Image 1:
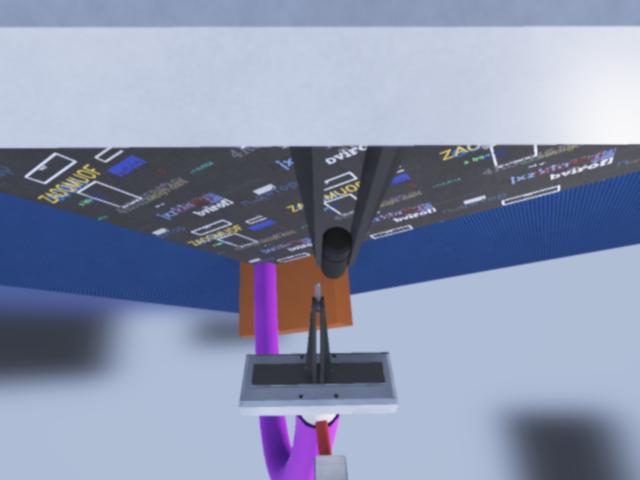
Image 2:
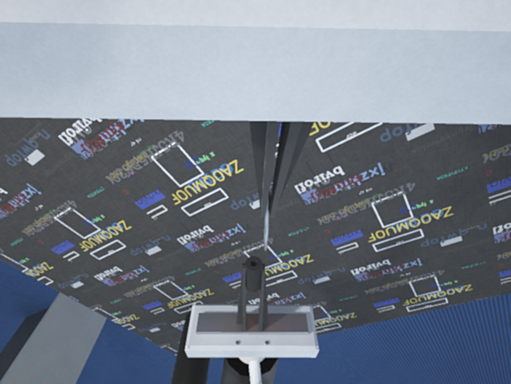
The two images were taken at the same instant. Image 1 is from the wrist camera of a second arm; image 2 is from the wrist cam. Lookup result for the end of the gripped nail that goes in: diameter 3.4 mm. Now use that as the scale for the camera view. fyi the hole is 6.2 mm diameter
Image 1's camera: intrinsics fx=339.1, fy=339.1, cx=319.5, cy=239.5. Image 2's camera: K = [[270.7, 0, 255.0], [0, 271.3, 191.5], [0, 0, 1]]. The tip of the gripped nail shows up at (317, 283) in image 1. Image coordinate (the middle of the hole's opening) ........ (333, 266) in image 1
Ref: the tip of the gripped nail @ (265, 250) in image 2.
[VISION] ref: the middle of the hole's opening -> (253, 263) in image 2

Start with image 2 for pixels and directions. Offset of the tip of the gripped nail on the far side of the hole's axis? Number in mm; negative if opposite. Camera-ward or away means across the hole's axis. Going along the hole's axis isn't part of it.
-2
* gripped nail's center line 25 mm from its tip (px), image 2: (266, 230)
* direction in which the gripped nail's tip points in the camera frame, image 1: [0.00, -0.40, -0.92]

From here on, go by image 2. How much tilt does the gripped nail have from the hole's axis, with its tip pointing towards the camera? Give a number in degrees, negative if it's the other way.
0.4
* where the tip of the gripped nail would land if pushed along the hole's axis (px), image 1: (317, 271)
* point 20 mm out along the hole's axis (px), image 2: (254, 249)
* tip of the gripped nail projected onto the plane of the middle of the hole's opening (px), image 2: (264, 266)
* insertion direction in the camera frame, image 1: [0.01, -0.41, -0.91]

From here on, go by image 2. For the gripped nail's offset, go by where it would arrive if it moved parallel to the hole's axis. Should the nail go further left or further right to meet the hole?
left

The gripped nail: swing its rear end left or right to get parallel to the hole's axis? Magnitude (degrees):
0.7° right

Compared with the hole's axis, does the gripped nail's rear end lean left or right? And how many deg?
0.7° left
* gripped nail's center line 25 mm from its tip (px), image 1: (317, 293)
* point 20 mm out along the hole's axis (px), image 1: (331, 277)
